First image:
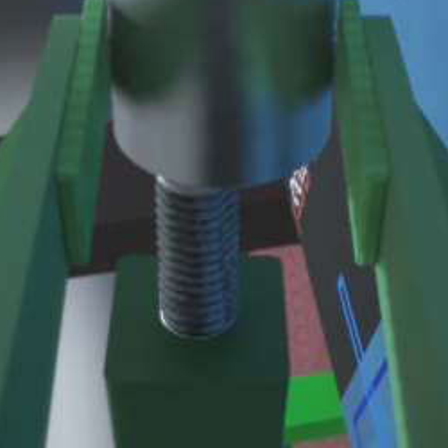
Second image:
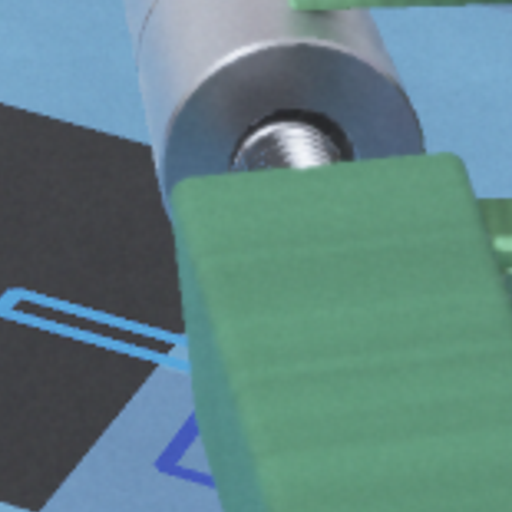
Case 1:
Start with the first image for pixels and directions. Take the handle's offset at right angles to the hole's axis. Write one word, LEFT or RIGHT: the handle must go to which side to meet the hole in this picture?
RIGHT
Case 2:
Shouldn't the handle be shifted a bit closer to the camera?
Yes
